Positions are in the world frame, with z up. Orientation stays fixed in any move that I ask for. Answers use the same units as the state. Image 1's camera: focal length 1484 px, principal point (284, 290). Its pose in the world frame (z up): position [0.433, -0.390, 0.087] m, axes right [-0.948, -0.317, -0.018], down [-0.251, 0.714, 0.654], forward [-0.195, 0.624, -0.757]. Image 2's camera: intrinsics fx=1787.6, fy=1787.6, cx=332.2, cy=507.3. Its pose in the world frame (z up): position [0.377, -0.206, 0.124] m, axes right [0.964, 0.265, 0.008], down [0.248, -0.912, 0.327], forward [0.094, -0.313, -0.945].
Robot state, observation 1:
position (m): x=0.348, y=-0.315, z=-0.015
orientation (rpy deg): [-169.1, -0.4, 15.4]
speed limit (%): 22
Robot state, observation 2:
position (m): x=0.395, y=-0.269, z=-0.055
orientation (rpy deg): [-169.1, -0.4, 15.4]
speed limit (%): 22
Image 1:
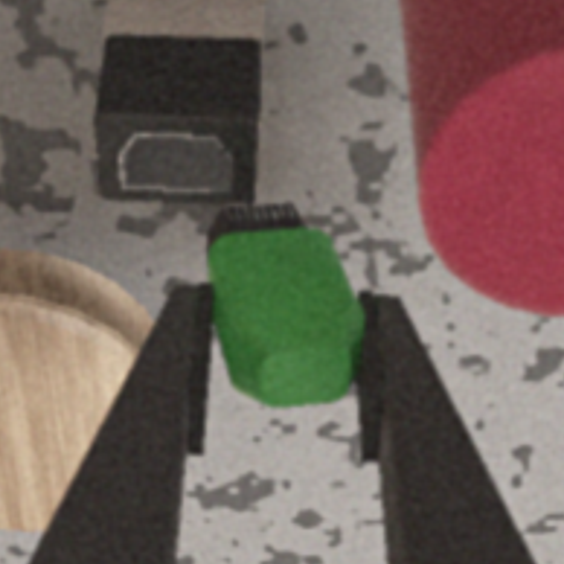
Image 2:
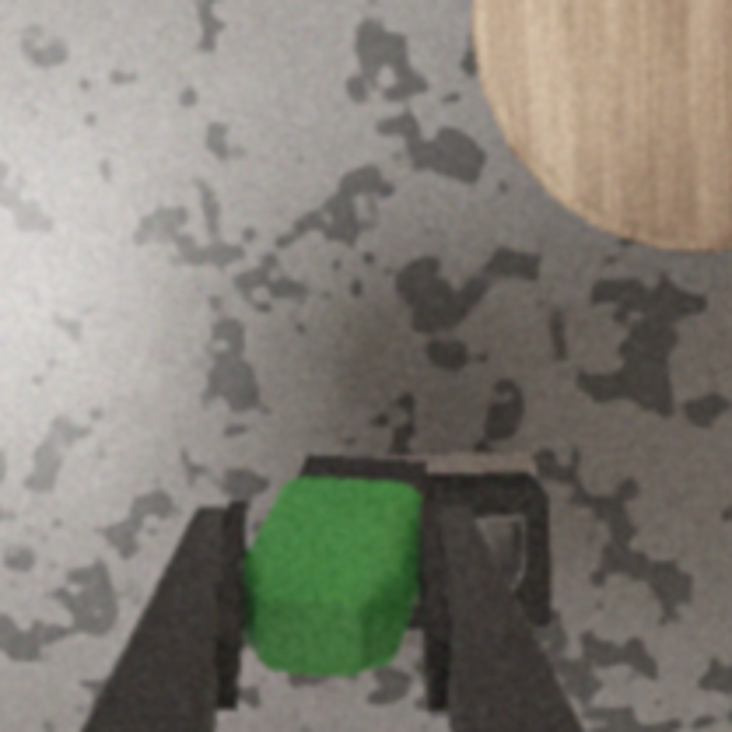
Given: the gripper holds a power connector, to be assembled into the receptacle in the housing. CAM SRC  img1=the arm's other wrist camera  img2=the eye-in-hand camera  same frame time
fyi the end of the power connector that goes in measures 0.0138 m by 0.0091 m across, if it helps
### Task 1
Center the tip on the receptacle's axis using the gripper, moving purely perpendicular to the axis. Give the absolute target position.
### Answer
x=0.408, y=-0.274, z=-0.053
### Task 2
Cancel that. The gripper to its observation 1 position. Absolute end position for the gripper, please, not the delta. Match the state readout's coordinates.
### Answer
x=0.348, y=-0.315, z=-0.015
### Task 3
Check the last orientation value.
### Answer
[-169.1, -0.4, 15.4]
